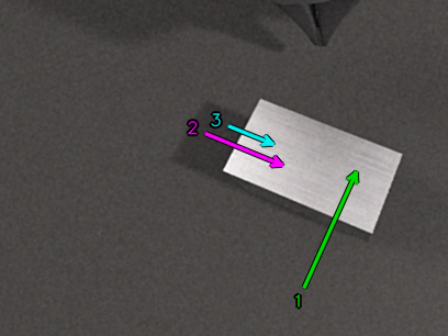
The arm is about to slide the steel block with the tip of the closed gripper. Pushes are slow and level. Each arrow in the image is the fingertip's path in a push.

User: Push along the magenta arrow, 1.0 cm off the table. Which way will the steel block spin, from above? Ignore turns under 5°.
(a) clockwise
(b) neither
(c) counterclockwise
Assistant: b
